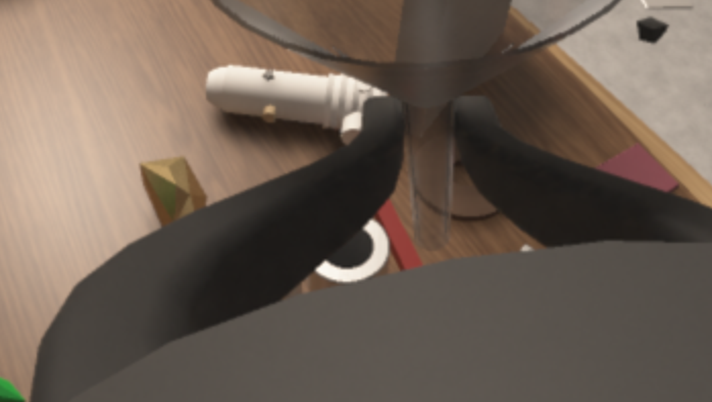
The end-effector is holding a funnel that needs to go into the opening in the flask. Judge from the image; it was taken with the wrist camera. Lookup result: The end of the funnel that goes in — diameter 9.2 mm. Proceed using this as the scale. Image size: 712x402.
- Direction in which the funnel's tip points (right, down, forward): [0.09, 0.70, 0.71]
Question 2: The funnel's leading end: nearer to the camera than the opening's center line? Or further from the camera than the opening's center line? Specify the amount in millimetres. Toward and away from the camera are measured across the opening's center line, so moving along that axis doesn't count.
2 mm further
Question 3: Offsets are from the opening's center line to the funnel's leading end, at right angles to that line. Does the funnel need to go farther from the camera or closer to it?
Closer to the camera, by 2 mm.
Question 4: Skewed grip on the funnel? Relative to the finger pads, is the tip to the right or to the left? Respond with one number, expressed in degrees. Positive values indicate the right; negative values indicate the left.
3.5
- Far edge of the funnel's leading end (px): [432, 220]
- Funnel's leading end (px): [432, 235]
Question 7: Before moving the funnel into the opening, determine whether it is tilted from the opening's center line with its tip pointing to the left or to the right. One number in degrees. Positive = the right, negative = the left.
4.6
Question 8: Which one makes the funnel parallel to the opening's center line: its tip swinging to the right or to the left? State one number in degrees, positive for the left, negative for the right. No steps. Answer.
4.6
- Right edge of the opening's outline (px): [374, 247]
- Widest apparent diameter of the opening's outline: 55 px
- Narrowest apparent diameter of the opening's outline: 45 px
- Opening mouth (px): [347, 246]
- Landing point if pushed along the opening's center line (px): [431, 243]
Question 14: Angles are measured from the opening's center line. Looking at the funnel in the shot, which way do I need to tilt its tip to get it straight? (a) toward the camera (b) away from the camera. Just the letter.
a
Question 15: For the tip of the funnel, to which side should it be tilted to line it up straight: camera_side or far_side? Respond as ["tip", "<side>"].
["tip", "camera_side"]
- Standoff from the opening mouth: 3 mm
